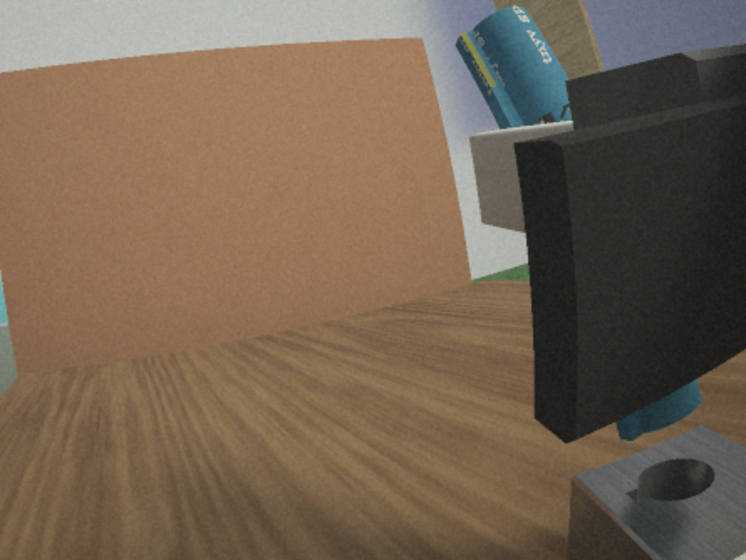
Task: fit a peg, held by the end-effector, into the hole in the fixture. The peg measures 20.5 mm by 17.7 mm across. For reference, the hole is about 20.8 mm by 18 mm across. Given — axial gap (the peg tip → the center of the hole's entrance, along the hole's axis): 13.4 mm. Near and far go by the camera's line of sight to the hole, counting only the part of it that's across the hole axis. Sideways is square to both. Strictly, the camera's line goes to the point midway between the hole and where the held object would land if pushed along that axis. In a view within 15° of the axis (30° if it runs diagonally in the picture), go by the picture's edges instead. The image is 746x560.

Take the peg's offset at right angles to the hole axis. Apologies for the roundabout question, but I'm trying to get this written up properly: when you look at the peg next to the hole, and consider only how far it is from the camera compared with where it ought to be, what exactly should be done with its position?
Move it closer to the camera

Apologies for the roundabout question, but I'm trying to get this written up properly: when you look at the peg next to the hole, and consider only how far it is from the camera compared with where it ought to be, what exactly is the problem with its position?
It's too far from the camera

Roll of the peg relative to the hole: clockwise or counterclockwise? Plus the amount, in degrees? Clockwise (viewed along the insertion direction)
counterclockwise, 8°

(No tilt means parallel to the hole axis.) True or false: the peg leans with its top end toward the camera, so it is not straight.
False

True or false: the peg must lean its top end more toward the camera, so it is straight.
True

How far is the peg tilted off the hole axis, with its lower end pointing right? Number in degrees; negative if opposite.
16
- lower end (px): (664, 414)
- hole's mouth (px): (675, 478)
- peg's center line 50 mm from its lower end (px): (588, 201)
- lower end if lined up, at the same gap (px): (679, 422)
